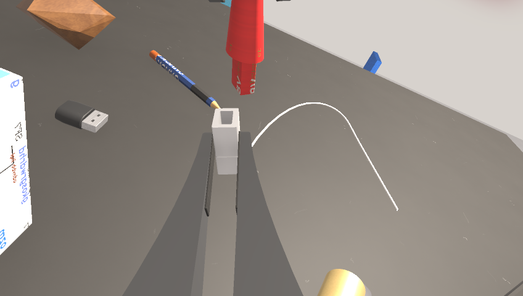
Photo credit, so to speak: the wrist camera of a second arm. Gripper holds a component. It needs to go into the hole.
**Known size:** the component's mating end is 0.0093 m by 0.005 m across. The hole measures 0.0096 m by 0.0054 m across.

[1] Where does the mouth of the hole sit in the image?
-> [225, 117]
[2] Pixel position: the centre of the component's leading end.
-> [242, 88]
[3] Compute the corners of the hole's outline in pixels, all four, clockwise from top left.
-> [219, 111], [233, 110], [231, 124], [217, 124]
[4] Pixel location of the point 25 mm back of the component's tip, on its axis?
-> [246, 12]
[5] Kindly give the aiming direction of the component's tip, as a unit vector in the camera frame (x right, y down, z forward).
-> [-0.08, 0.78, 0.62]
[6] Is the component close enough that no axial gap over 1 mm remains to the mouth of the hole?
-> no
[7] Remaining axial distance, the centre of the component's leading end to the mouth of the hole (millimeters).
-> 14.8 mm
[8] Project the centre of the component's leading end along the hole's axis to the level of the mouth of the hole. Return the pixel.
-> [244, 124]
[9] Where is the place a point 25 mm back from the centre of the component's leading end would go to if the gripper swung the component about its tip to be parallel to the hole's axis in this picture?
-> [238, 12]
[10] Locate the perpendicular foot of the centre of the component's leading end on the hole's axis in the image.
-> [222, 82]
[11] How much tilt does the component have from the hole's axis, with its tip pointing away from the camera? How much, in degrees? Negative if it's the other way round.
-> +2
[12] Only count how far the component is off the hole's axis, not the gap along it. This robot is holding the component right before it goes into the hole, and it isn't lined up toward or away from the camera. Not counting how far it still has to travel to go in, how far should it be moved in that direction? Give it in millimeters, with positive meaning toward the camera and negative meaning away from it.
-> -5.7 mm
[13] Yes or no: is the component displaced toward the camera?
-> Yes
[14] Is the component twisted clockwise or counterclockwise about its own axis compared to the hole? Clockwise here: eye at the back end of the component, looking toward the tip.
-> counterclockwise
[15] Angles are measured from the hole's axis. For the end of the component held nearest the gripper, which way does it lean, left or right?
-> right
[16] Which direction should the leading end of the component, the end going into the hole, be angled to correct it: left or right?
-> right
